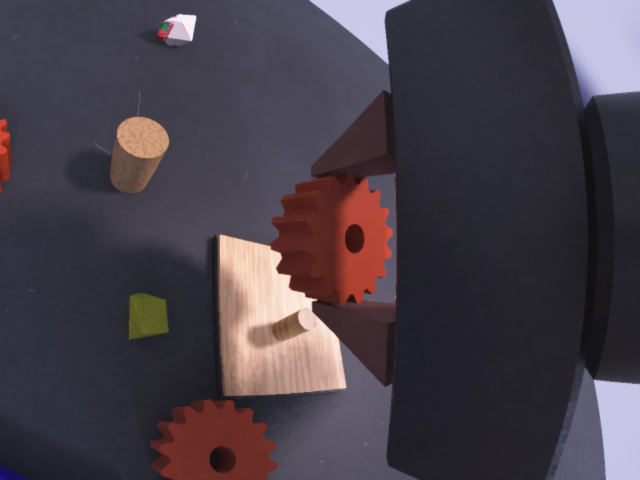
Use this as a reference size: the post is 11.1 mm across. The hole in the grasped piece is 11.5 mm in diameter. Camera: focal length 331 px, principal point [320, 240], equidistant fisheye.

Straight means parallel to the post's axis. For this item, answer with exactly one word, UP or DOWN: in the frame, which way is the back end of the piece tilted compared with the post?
DOWN
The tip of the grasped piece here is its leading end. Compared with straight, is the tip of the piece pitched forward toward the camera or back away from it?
The tip is pitched back away from the camera.
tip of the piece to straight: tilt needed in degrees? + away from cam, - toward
-10°
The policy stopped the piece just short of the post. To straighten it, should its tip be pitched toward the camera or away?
Its tip should be pitched toward the camera.
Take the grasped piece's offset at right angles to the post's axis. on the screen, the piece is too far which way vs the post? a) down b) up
b
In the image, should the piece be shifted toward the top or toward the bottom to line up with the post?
Toward the bottom
